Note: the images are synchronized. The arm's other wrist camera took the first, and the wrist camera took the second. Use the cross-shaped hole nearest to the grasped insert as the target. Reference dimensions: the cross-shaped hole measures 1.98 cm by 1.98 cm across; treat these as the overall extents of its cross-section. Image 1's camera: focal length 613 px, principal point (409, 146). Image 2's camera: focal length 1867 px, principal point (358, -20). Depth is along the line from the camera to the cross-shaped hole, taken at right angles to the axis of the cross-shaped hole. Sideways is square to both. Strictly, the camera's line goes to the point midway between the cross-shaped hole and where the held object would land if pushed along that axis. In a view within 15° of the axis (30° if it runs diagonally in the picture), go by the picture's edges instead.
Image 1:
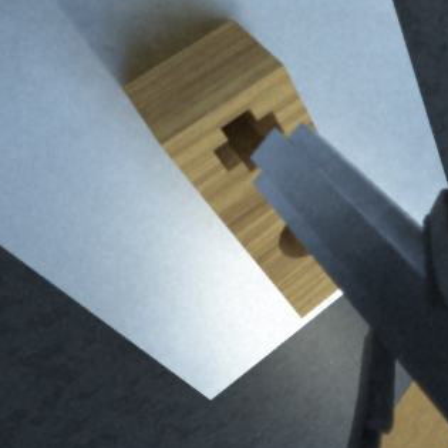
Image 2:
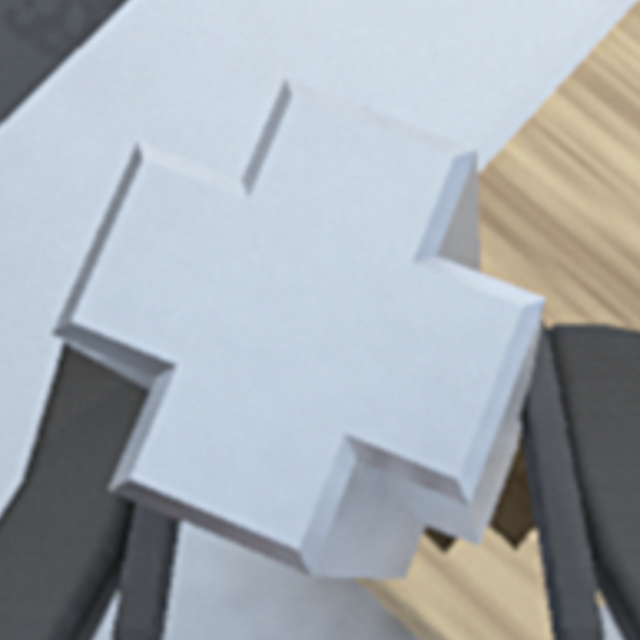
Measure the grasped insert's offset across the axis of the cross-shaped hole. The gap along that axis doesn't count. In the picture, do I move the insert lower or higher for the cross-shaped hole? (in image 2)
Move it higher in the picture.
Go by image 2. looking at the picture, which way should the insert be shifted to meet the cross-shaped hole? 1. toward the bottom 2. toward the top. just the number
2
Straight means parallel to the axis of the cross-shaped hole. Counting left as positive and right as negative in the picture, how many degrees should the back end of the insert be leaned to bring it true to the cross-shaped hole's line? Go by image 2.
-4°
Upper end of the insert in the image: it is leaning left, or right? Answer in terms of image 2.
left
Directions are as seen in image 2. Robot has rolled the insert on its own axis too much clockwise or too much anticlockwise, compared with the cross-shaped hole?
anticlockwise
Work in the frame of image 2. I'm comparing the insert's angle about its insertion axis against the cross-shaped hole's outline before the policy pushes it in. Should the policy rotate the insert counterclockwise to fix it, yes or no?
No.
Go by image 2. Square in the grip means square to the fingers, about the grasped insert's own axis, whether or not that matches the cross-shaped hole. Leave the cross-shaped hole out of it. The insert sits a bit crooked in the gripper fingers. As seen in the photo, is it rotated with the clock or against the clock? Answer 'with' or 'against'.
with
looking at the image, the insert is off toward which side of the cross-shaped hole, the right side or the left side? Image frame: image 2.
the left side
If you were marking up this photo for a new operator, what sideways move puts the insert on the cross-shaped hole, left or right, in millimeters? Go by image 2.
Right, 8.2 mm
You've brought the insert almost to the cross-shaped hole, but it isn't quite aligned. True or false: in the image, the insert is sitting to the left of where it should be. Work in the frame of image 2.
True
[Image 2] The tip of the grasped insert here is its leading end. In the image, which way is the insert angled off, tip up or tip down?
Tip up
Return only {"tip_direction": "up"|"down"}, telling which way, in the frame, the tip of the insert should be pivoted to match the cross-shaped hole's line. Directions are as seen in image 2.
{"tip_direction": "down"}
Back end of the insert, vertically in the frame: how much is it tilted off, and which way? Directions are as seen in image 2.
4°, down
